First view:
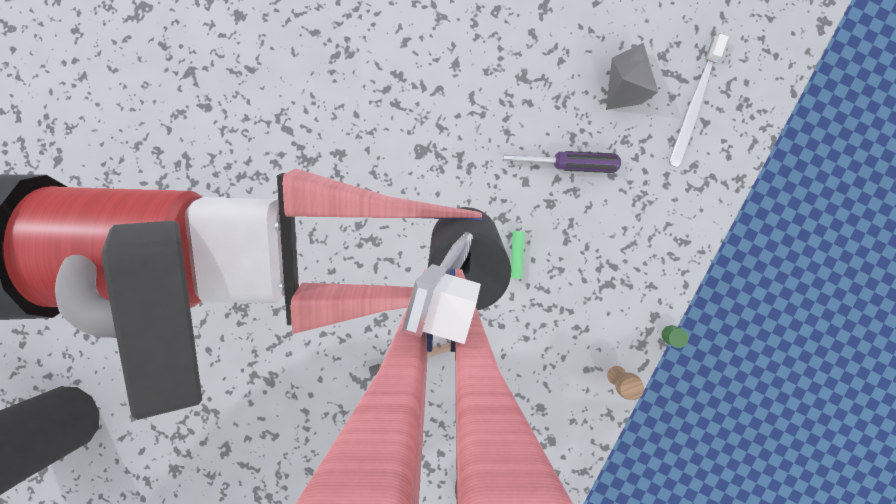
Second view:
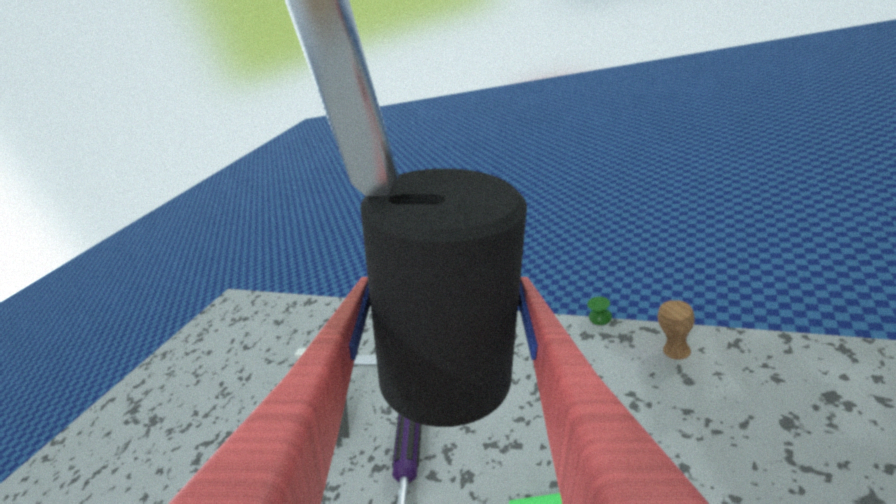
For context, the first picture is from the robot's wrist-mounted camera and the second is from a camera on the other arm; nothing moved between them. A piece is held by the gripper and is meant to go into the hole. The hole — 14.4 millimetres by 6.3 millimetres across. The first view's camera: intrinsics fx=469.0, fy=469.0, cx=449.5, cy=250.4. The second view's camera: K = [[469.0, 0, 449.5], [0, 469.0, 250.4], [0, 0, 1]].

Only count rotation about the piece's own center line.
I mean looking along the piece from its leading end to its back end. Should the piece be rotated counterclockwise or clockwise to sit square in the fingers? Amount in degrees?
clockwise, 15 deg
